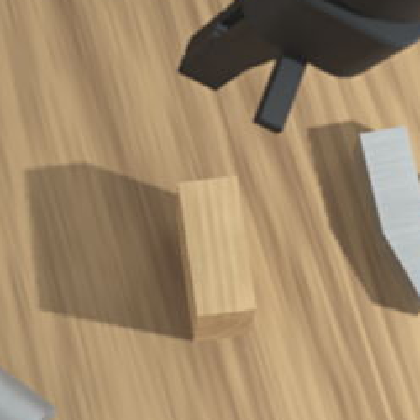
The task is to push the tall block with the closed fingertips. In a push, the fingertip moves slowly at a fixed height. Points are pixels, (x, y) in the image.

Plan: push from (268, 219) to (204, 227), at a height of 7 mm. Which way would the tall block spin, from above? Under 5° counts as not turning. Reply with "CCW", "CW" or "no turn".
CCW
